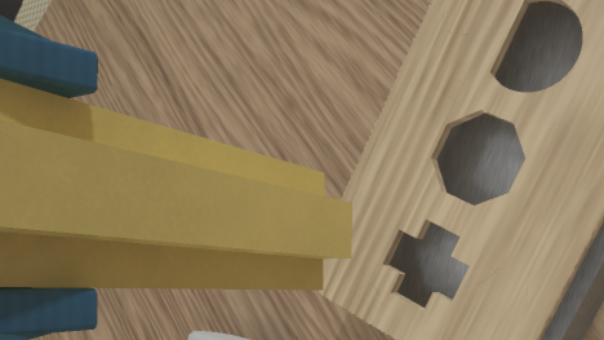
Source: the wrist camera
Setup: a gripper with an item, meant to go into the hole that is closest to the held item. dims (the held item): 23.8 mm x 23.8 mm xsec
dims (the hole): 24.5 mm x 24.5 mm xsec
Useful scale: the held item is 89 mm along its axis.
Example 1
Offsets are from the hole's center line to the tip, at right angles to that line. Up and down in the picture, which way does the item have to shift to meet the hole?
Down

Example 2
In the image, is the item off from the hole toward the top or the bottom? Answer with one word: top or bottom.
top

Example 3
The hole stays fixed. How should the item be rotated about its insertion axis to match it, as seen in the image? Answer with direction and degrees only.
clockwise 27 degrees

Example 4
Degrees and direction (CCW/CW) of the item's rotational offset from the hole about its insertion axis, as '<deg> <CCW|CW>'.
27 CCW

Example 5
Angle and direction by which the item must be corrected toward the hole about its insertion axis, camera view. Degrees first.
27° clockwise

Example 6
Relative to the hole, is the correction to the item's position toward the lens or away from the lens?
Away from the lens
